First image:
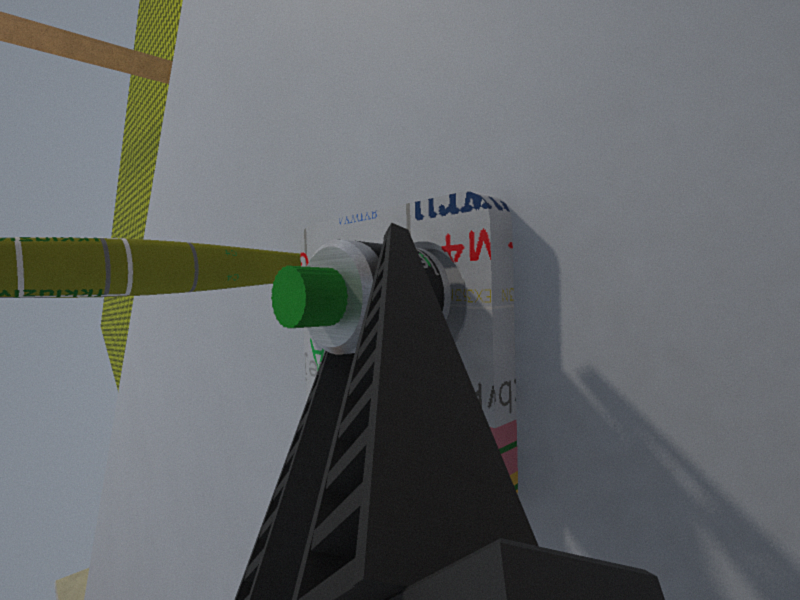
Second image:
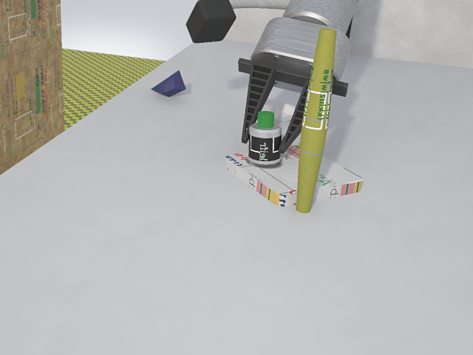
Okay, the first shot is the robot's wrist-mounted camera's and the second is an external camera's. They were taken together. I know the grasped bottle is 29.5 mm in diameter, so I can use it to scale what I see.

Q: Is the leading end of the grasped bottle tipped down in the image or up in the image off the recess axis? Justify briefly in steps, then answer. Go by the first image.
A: Leading end at (416, 296)
30 mm back along its center line: (339, 296)
If it were straight, that would be at (335, 301)
The difference has a component of 4.7 px up in the image
At about 3.86 px/mm, that's 4.7 / 3.86 = 1.2 mm
Its back end leans asin(1.2 / 30) = 2° that way, so its leading end points down in the image
Answer: Down

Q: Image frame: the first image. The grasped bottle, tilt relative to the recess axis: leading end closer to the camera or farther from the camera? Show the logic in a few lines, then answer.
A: Leading end at (416, 296)
30 mm back along its center line: (339, 296)
If it were straight, that would be at (335, 301)
The difference has a component of 3.9 px closer to the camera
At about 2.24 px/mm, that's 3.9 / 2.24 = 1.7 mm
Its back end leans asin(1.7 / 30) = 3° that way, so its leading end points farther from the camera
Answer: Farther

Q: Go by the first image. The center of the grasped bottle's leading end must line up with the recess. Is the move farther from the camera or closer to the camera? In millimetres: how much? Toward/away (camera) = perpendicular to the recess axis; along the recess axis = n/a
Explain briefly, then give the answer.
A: The first image: leading end at (416, 296), recess at (421, 300)
The second image: leading end at (264, 160), recess at (264, 161)
Let g be the gap along the axis, d the offset away from the first image's camera, and s the offset downward in the first image
s ≈ -1.2 mm
In the first image it looks 1.4 mm out along the axis: 0.7 g + 0.72 d = 1.4
In the second image it looks 0.4 mm out along the axis: 0.93 g - 0.28 d + 0.23 s = 0.4
Solving: g = 1.0 mm, d = 1.0 mm
Answer: Closer, 1.0 mm
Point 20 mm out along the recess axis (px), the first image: (370, 303)
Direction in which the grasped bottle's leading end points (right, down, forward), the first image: [0.69, -0.01, 0.72]
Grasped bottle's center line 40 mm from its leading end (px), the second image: (265, 118)
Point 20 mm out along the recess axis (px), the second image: (266, 140)
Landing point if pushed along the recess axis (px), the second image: (264, 161)
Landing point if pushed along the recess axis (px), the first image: (418, 296)

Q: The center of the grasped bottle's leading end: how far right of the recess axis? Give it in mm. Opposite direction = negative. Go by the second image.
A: -0.3
